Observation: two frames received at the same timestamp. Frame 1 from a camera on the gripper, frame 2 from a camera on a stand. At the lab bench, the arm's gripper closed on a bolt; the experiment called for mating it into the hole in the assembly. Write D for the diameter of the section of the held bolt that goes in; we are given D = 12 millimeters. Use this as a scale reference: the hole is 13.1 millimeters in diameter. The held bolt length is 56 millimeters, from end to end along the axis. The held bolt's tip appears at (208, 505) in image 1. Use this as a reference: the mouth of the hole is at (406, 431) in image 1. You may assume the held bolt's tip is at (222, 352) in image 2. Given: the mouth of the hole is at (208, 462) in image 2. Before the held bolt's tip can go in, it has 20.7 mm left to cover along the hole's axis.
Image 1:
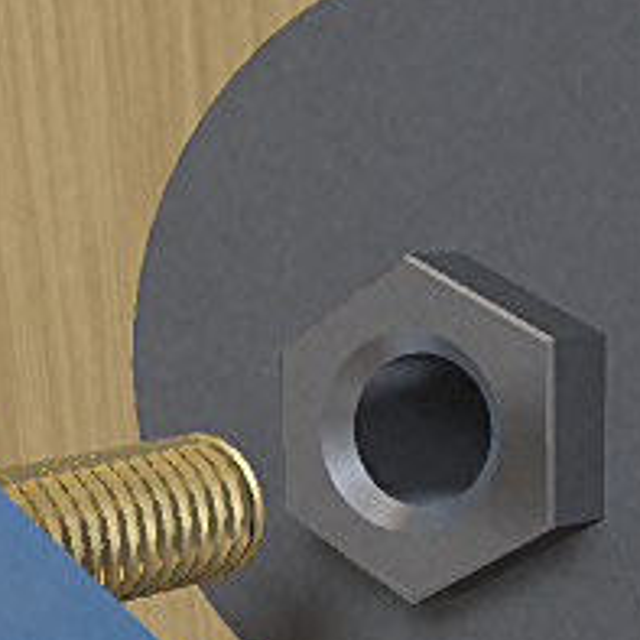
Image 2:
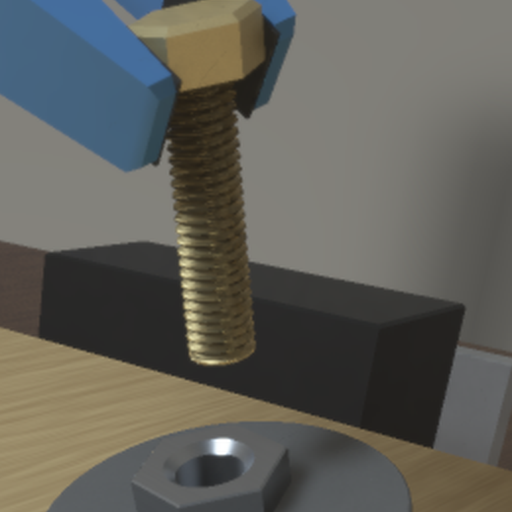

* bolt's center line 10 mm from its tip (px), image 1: (121, 524)
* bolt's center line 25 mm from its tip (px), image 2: (209, 214)
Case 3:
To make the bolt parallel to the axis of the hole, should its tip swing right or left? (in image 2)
right
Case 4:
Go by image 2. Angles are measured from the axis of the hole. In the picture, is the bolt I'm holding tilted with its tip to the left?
Yes
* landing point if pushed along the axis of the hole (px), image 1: (366, 482)
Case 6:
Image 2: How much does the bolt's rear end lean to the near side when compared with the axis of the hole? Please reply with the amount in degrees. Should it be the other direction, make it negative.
-1.8
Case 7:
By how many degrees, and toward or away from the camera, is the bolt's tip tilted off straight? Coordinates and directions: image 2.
1.8 degrees, toward the camera.
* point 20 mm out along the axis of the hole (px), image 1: (253, 450)
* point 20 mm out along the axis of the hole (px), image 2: (192, 367)
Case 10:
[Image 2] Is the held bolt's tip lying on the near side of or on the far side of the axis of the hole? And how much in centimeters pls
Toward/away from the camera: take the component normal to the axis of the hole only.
0.2 cm to the far side
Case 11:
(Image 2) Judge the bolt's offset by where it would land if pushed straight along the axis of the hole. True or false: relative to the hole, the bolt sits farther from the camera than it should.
True
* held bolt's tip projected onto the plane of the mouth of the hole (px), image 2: (236, 451)
